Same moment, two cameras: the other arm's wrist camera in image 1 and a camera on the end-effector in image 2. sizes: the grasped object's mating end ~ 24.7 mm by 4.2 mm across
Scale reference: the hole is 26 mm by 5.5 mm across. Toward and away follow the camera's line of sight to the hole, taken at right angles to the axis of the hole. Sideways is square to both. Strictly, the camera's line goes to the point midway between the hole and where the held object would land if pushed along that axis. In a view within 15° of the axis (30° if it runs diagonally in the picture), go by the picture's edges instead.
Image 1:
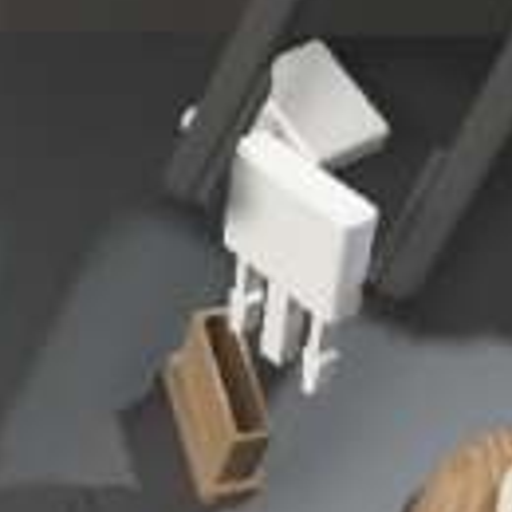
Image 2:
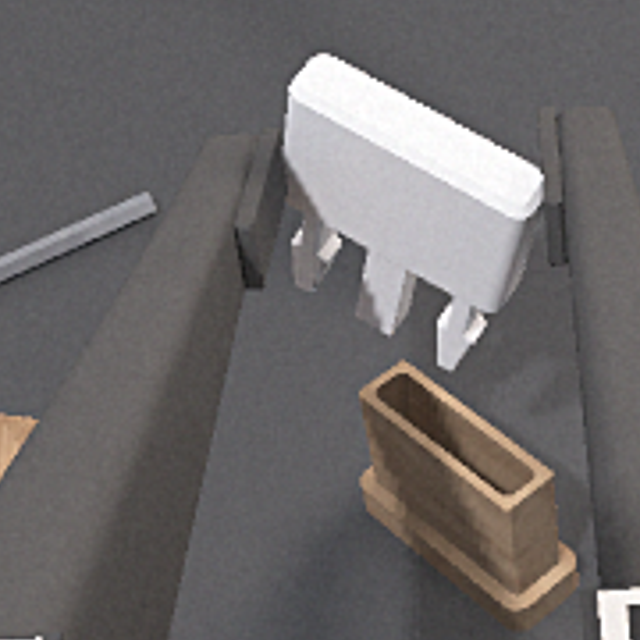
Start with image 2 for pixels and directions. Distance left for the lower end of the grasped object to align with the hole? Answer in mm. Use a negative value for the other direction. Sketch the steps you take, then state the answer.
Bottom at (381, 315), hole at (452, 432)
Gap along the axis ≈ 17.3 mm
Pushed straight in, it lands at (398, 411)
Its miss has a component of 50.3 px left
Scale that way ≈ 7.92 px/mm
Offset = 50.3 / 7.92 = 6.4 mm
Answer: -6.4
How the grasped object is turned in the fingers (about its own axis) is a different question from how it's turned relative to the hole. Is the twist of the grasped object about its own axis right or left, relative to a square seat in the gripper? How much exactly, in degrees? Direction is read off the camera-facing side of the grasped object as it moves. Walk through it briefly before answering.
Across its bottom, its midline runs from (302, 272) to (461, 360)
Square in the fingers, that would run from (288, 311) to (472, 320)
So it's rolled about 31° left
Answer: left, 31°
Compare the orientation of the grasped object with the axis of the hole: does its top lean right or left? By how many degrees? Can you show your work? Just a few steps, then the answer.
Bottom at (381, 315)
30 mm back along its center line: (413, 168)
If it were straight, that would be at (346, 119)
The difference has a component of 58.3 px right
At about 9.38 px/mm, that's 58.3 / 9.38 = 6.2 mm
Its top leans asin(6.2 / 30) = 12° that way, so its bottom points left
Answer: right, 12°
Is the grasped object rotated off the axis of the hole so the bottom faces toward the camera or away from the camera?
away
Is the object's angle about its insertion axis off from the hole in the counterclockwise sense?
Yes.
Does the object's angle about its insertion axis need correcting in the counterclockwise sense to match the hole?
No.
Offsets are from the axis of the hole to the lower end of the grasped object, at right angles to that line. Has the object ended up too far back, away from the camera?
Yes
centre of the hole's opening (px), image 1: (233, 372)
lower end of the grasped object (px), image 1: (278, 356)
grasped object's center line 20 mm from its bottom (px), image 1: (291, 261)
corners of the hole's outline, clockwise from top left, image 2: (370, 392), (402, 369), (539, 474), (507, 499)
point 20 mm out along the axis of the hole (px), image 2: (436, 320)
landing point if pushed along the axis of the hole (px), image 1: (256, 405)
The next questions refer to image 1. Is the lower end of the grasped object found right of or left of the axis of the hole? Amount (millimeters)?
right, 6.4 mm
